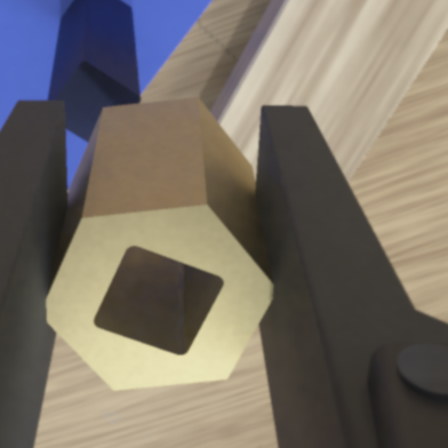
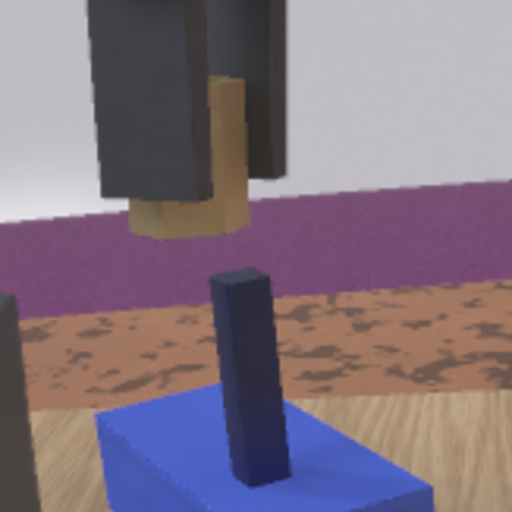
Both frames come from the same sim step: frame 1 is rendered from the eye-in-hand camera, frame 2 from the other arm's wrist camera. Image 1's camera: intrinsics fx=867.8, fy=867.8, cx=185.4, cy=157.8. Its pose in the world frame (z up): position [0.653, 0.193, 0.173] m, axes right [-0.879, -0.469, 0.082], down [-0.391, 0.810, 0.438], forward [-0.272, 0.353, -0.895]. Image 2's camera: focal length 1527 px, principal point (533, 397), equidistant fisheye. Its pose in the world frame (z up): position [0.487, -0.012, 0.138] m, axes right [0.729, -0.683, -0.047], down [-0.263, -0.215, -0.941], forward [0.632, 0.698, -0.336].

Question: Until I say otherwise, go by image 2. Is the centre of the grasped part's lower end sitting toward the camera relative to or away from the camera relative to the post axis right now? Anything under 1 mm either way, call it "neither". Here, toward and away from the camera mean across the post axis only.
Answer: Toward
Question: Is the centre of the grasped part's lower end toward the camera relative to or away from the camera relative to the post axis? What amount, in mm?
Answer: Toward, 4.5 mm
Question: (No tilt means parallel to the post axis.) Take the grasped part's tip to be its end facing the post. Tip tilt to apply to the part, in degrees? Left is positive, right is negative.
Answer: -3°
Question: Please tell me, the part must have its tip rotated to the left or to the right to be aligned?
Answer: To the right.
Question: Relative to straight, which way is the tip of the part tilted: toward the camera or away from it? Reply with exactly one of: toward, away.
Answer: toward
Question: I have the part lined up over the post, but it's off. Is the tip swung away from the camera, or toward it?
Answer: Toward the camera.
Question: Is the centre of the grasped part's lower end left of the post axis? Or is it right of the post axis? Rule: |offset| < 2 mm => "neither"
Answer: Left
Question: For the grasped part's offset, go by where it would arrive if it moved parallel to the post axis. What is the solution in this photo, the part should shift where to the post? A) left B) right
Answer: B
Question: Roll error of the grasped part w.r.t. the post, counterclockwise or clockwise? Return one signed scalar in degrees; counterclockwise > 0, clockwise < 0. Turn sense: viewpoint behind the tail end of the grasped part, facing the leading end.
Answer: 13
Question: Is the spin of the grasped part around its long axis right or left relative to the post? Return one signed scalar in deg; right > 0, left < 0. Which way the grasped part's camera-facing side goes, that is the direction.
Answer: 13
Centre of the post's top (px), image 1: (93, 106)
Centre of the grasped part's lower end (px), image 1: (160, 175)
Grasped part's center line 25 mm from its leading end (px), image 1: (158, 286)
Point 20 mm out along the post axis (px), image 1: (90, 175)
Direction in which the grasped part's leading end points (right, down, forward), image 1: [-0.02, -0.42, 0.91]
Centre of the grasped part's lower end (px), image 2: (190, 229)
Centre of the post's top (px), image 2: (239, 275)
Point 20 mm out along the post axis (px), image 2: (229, 174)
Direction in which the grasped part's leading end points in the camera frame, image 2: [0.00, 0.96, 0.29]
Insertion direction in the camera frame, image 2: [0.05, 0.94, 0.34]
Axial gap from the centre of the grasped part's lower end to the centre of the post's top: 11.2 mm
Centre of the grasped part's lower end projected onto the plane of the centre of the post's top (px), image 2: (196, 286)
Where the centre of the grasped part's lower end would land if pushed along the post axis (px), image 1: (156, 137)
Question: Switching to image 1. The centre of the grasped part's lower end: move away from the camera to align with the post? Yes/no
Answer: No
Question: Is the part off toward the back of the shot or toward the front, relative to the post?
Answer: Toward the back
